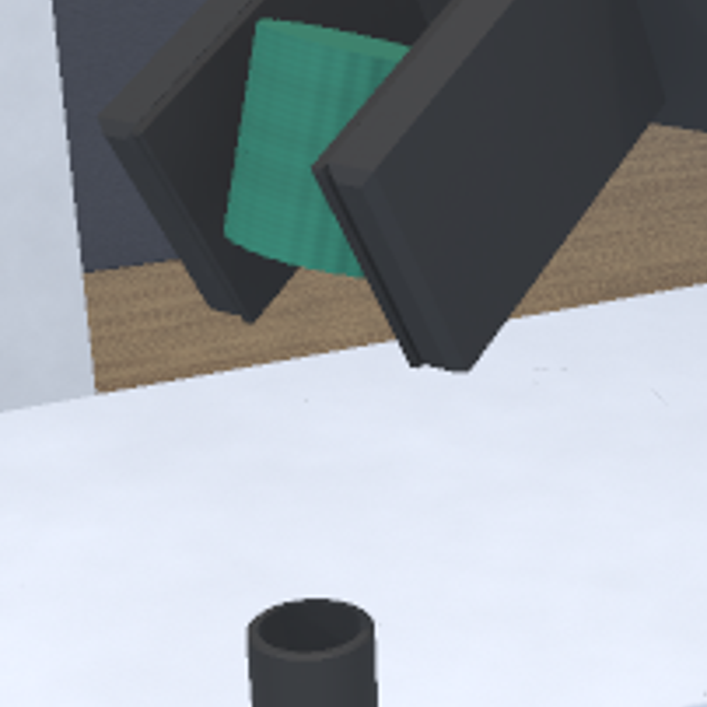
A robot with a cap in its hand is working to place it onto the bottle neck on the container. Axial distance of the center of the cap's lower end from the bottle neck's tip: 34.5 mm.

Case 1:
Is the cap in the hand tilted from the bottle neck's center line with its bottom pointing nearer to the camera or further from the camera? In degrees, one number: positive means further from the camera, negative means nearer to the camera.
-5

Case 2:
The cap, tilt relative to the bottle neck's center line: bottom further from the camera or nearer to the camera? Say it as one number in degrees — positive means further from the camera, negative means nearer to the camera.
-5

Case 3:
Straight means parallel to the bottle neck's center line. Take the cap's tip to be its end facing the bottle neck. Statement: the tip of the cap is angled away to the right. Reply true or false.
false
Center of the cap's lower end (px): (328,251)
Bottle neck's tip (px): (310,626)
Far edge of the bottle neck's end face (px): (309,597)
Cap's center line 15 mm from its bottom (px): (360,66)
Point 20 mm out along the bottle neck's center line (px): (298,418)
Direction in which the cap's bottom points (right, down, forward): [-0.23, 0.92, 0.31]
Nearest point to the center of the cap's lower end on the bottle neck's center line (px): (288,252)
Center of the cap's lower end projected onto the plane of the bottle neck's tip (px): (346,623)
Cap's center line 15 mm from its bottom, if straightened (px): (318,64)
